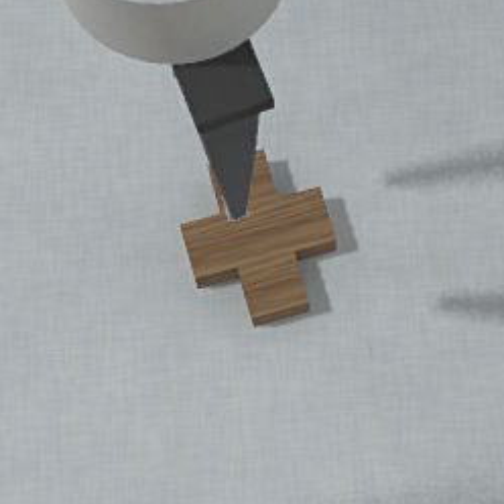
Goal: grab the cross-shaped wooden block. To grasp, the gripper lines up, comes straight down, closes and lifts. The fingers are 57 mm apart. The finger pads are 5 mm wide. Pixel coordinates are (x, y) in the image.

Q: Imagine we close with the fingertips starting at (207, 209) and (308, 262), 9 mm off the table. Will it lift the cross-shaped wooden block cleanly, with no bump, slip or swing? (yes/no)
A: yes
